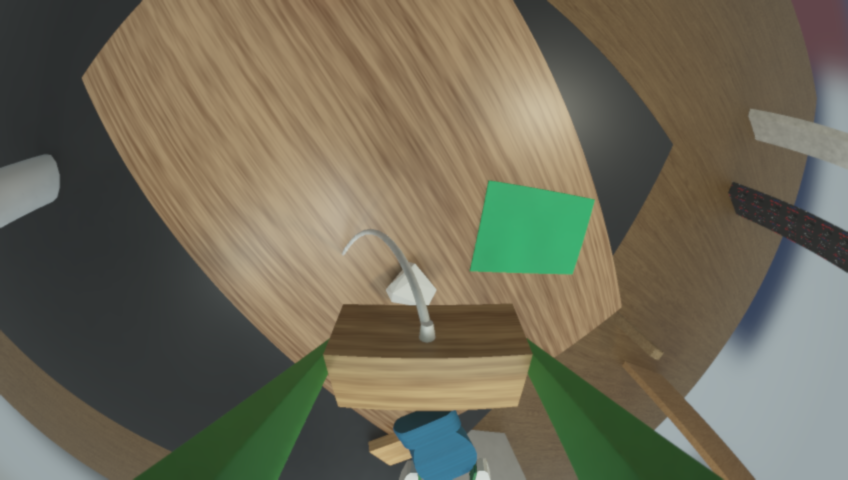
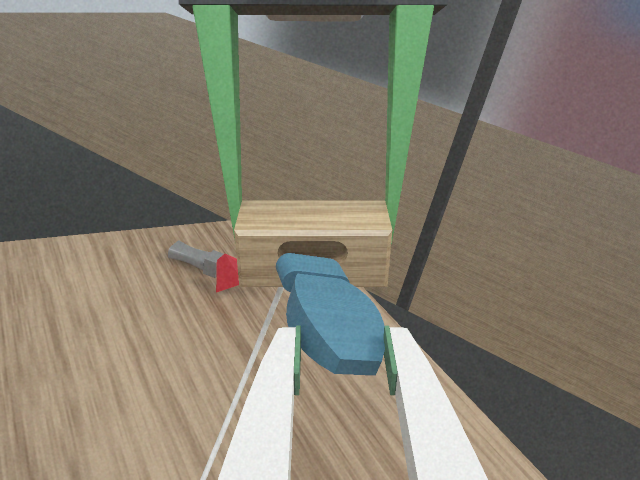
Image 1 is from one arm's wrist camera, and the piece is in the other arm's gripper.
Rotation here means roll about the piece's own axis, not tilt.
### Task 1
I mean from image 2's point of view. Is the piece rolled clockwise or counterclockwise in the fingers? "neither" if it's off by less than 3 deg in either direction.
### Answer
Clockwise
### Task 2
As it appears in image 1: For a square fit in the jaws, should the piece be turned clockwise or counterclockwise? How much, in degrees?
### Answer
18 deg clockwise
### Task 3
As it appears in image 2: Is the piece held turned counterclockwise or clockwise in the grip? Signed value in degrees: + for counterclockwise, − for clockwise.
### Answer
-18
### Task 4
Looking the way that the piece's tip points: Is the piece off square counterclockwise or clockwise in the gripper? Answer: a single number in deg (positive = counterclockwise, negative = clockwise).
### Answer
-18
